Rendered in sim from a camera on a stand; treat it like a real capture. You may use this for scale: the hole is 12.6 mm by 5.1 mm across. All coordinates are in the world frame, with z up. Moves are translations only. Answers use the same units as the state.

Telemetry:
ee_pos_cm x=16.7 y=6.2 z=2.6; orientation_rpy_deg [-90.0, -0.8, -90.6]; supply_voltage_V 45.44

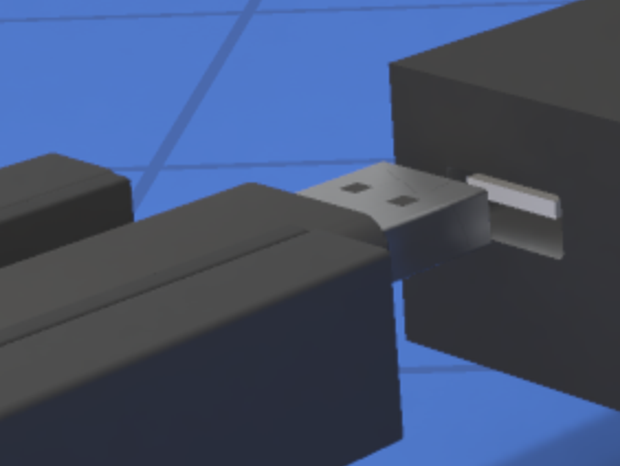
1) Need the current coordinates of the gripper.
x=16.7 y=6.2 z=2.6
